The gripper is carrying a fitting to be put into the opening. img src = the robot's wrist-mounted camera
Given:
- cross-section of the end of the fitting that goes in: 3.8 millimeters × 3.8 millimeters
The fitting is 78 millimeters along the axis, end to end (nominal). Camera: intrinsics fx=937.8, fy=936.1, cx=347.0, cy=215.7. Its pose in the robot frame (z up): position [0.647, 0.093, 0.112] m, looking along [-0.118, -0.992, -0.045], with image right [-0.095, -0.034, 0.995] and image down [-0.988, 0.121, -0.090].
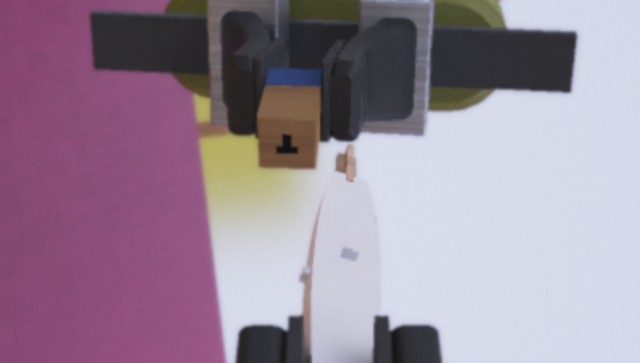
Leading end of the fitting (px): (348, 151)
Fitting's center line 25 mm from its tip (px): (345, 210)
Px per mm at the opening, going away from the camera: 4.7
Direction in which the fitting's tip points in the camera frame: [0.02, -0.45, 0.89]
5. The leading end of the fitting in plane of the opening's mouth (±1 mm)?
Yes
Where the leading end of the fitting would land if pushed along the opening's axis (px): (348, 151)
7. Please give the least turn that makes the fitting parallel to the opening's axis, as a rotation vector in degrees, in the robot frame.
[-1, 0, 4]
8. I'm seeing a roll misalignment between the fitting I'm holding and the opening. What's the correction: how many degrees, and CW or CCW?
17.2° CCW
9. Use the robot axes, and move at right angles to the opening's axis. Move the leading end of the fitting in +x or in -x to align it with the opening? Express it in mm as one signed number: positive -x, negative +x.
-2.5
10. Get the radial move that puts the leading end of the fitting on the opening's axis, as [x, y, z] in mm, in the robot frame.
[2.5, 0.6, -11.5]
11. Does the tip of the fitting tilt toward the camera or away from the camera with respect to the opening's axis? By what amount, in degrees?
Away, 4.4 deg
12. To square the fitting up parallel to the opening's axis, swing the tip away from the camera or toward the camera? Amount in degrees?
Toward, 4.4 deg
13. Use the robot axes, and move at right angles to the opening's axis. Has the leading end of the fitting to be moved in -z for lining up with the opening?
Yes
